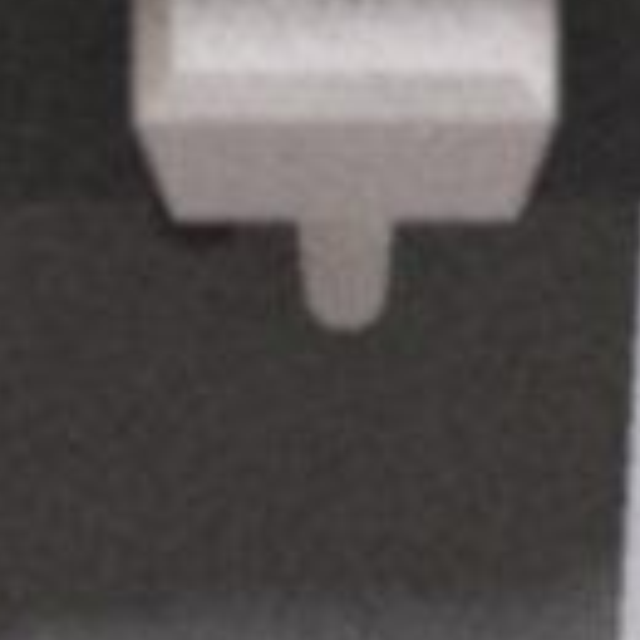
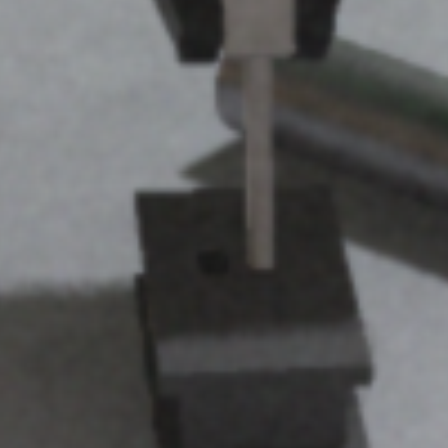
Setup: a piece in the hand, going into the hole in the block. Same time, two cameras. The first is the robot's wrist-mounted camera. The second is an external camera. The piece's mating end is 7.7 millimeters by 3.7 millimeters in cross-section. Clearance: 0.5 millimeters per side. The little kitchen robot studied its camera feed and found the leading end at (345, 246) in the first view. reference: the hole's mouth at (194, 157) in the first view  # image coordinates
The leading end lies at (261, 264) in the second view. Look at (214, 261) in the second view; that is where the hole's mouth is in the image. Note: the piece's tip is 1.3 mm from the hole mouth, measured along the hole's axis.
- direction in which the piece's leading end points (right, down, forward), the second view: [0.01, 0.99, 0.13]
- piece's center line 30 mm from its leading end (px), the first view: (345, 88)

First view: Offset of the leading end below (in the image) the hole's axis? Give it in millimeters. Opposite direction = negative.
4.0

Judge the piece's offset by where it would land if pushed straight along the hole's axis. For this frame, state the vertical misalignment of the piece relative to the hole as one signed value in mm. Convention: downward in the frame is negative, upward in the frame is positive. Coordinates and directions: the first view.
-4.0 mm
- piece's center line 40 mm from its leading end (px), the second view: (255, 16)
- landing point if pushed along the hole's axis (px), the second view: (261, 271)
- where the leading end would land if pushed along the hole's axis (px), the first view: (345, 243)
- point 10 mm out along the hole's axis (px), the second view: (214, 206)
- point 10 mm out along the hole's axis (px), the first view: (179, 177)

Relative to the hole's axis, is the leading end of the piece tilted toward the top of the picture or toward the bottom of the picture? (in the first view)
down
